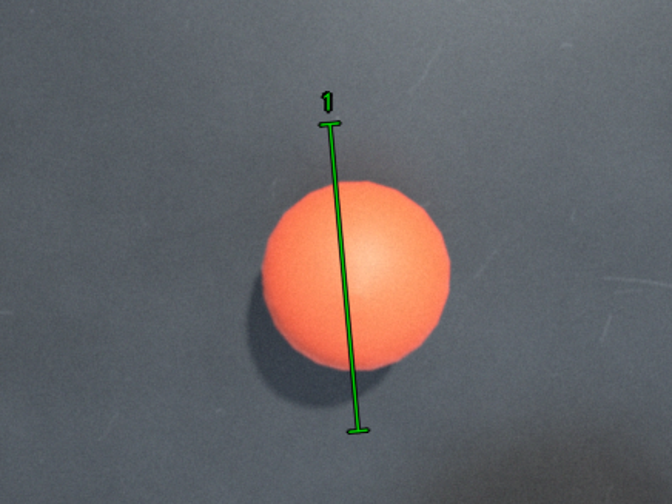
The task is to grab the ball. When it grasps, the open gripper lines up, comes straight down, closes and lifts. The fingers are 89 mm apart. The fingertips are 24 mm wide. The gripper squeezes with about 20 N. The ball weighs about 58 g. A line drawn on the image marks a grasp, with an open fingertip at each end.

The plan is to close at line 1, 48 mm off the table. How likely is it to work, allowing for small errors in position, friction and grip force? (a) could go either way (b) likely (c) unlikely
c
